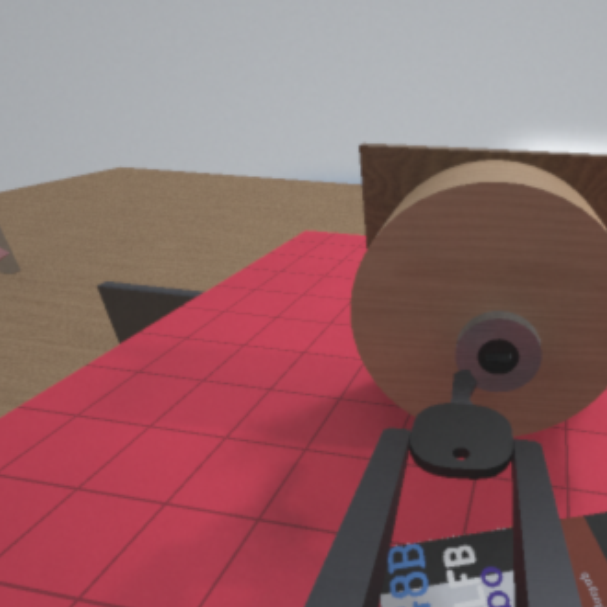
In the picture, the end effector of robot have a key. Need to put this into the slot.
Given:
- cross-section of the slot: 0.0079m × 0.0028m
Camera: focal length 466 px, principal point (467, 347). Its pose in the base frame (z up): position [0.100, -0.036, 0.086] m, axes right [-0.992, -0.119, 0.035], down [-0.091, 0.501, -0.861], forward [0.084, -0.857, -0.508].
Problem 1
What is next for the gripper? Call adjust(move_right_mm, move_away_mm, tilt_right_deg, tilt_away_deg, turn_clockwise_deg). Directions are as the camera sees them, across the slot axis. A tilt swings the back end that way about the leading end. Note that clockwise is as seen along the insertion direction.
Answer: adjust(9.6, -0.2, -1, 2, -2)
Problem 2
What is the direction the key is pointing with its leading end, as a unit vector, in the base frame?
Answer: [0.09, -1.00, -0.04]
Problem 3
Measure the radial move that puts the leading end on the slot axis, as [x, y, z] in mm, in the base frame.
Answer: [-9.6, -0.7, 0.4]
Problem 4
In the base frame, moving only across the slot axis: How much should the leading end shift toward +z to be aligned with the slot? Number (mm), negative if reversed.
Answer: 0
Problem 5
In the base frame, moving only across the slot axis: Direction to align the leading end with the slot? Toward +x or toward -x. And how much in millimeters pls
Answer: -x, 10 mm
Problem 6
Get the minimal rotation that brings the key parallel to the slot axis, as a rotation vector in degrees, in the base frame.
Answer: [-2, 0, -1]
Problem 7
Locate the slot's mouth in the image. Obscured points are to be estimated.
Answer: (498, 357)
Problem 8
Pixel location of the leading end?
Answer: (466, 372)
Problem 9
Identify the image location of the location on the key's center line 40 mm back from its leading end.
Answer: (460, 465)
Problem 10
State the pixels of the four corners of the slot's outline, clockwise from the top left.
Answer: (485, 352), (511, 354), (510, 361), (485, 360)
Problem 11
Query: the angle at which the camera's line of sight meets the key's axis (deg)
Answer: 31 degrees
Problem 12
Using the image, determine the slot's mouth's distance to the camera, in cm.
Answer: 14.6 cm
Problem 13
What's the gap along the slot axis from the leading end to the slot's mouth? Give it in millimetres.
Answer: 9 mm
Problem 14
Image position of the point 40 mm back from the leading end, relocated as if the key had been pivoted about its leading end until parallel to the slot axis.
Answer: (456, 471)
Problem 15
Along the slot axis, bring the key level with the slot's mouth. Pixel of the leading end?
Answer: (467, 356)
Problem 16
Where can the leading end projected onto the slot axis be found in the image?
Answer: (498, 373)
